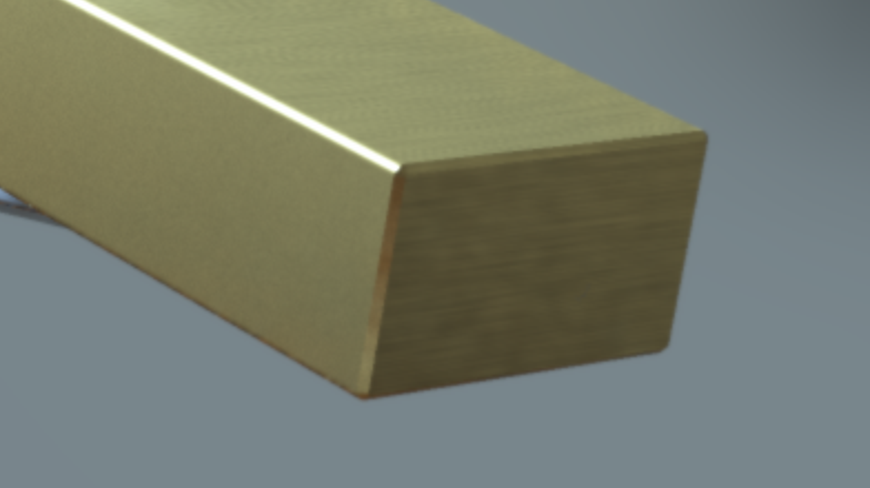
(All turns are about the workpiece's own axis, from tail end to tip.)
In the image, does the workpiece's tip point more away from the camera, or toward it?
Toward
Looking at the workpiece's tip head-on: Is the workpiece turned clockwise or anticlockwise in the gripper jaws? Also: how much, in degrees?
23 degrees anticlockwise
